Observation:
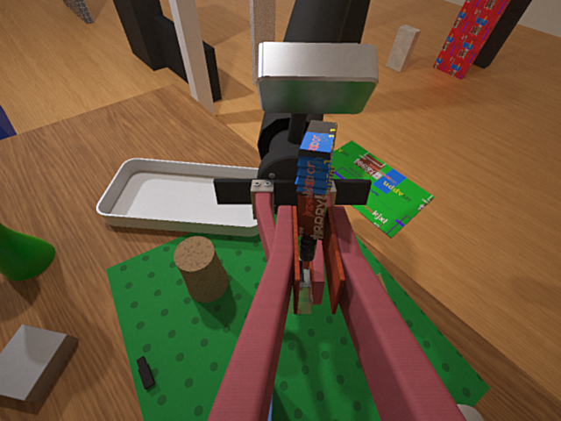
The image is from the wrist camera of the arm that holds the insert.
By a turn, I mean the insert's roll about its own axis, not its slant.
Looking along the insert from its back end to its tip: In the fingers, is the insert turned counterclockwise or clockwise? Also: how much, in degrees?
Clockwise, 14 degrees
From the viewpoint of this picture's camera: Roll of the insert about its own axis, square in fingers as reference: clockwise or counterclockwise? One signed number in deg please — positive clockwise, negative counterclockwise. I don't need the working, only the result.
14
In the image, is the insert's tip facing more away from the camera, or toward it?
Away
